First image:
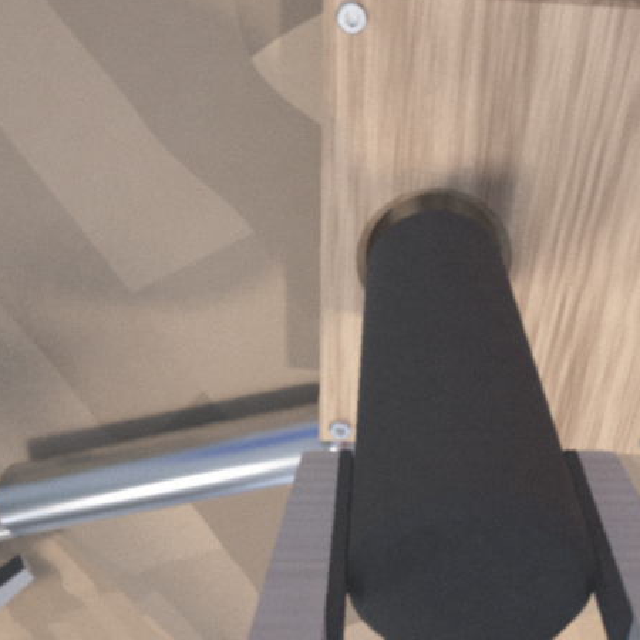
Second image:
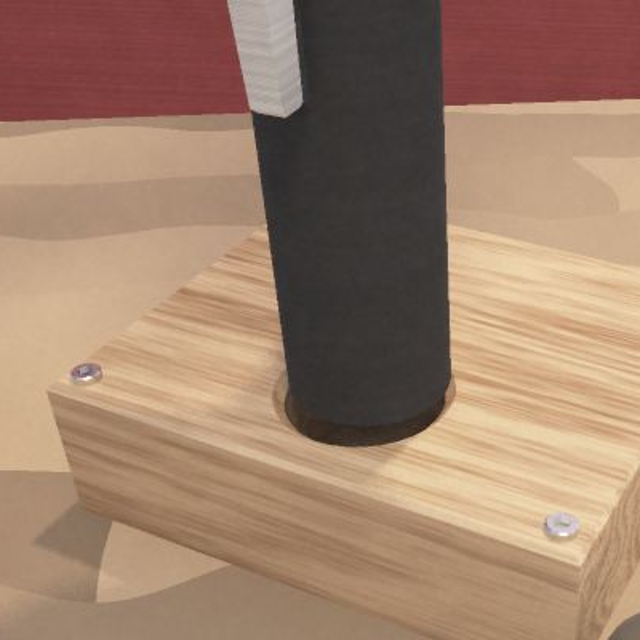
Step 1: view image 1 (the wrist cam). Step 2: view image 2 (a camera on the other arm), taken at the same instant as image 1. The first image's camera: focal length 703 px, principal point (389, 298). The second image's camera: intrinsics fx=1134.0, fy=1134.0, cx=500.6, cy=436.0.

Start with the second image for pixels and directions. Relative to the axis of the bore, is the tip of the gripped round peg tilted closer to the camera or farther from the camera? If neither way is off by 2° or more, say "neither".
neither

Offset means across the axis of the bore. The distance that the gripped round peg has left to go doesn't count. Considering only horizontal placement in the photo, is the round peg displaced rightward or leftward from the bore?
It's displaced rightward.

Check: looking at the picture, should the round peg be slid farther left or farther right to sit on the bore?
Farther left
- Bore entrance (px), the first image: (433, 261)
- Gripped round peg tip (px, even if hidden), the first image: (434, 270)
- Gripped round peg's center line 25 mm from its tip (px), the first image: (441, 331)
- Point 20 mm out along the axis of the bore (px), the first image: (439, 307)
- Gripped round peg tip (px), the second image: (371, 385)
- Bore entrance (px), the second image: (364, 389)
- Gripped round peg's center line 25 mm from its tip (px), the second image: (361, 268)
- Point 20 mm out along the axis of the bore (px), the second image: (356, 298)
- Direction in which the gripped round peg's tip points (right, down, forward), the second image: [-0.01, 0.78, 0.62]
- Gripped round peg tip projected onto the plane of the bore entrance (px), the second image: (371, 391)
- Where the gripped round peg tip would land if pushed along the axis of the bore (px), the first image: (433, 267)
